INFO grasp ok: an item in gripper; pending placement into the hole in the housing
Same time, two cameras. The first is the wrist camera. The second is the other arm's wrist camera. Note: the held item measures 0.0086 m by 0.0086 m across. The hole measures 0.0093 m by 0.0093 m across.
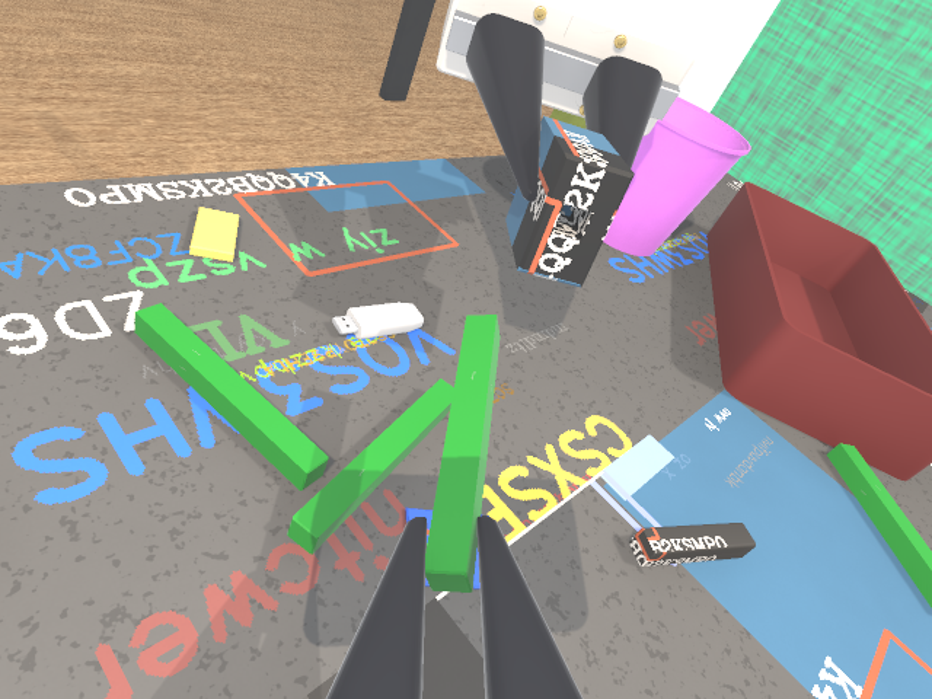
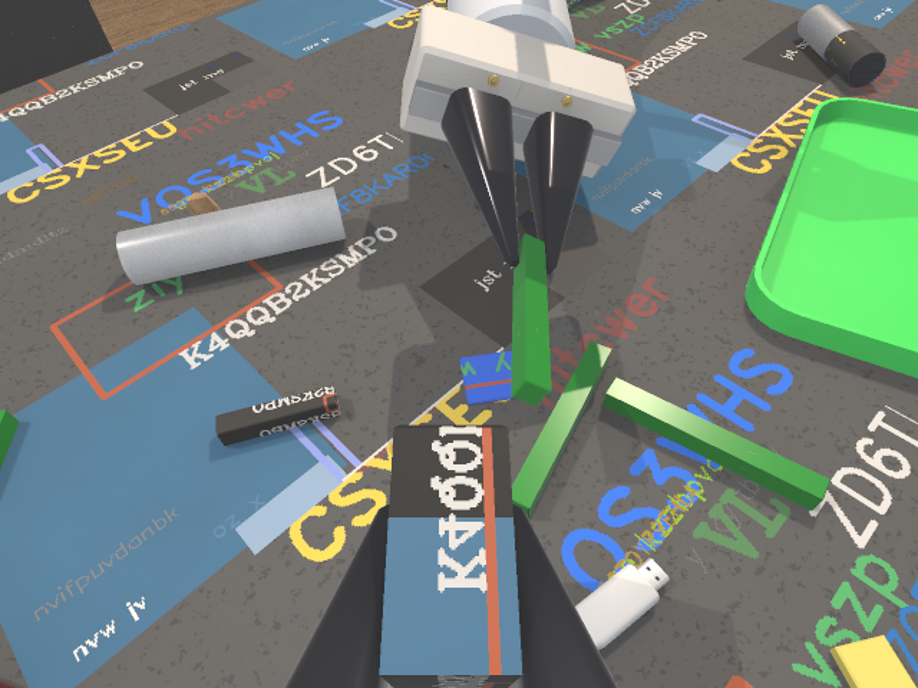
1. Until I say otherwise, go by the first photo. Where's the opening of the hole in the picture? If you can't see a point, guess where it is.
(572,222)

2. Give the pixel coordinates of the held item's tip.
(483,325)

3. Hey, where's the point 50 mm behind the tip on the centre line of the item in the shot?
(463,472)

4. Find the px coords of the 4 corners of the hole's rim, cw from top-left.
(564,204), (592,212), (580,239), (553,232)

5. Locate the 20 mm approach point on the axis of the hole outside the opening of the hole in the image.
(585,250)

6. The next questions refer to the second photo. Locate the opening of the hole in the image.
(454,459)

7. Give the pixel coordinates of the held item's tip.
(531,394)

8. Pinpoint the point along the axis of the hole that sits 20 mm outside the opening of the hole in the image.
(454,383)

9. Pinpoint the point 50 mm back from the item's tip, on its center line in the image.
(529,287)

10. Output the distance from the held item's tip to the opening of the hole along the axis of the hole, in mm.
31 mm

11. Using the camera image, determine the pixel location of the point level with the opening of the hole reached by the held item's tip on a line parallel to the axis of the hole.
(539,497)

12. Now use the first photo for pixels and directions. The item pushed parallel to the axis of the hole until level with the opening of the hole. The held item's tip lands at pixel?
(478,275)

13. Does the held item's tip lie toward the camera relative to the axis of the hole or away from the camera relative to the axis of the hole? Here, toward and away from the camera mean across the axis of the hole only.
away

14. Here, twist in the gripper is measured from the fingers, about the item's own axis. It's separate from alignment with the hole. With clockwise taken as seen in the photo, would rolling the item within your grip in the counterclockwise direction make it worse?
Yes

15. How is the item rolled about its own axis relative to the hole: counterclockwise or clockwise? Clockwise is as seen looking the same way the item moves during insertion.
counterclockwise

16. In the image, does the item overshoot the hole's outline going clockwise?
No.

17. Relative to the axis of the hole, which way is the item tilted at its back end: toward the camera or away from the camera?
away

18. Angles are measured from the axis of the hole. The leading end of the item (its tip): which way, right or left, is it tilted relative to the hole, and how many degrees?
Right, 11°

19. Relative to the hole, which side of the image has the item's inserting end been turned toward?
Right
